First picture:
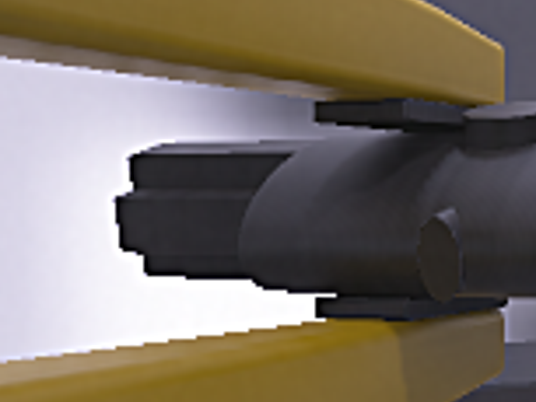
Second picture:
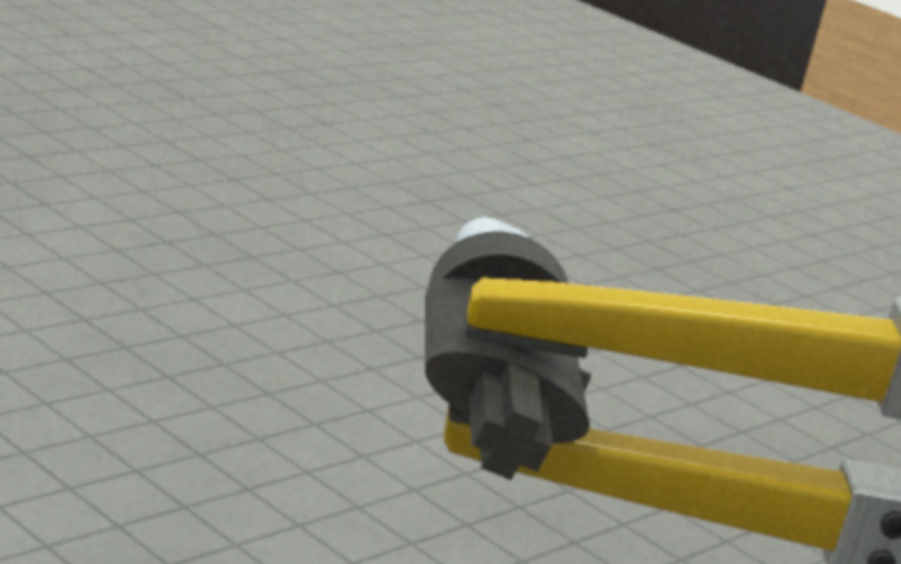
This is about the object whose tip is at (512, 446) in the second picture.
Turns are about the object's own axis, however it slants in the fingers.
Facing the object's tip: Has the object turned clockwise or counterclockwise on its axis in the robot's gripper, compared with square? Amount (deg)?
Clockwise, 14°
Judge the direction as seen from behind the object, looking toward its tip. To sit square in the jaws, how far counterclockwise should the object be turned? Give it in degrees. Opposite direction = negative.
-14
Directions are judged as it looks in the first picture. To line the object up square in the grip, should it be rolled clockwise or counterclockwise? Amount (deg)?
Clockwise, 14°
